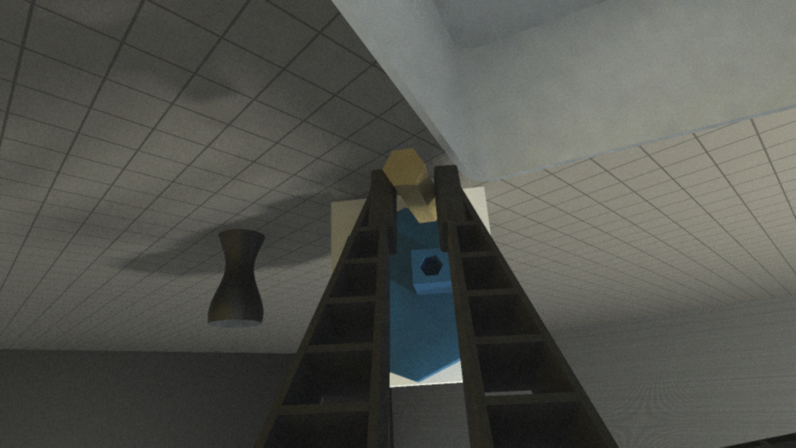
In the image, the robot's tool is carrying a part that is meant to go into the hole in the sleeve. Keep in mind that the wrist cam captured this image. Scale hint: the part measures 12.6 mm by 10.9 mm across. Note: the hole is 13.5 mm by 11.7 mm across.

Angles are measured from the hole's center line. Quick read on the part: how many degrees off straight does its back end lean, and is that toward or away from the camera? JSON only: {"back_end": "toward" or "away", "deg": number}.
{"back_end": "toward", "deg": 5}
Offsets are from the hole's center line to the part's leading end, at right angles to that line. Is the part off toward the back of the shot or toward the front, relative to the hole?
Toward the front
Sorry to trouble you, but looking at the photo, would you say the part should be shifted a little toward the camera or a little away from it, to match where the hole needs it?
away
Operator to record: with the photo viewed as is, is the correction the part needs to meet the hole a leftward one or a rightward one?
Leftward
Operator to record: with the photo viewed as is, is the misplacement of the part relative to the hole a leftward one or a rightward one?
Rightward
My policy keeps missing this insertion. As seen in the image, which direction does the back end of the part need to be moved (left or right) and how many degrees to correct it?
Right, 6 degrees
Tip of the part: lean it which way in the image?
Left
